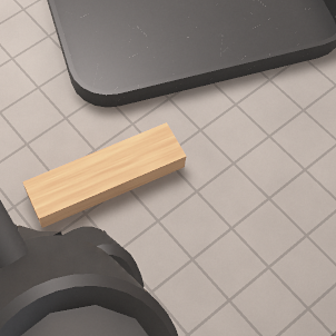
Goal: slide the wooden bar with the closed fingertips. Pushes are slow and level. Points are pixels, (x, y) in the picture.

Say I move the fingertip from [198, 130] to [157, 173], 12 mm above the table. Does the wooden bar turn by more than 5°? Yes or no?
Yes
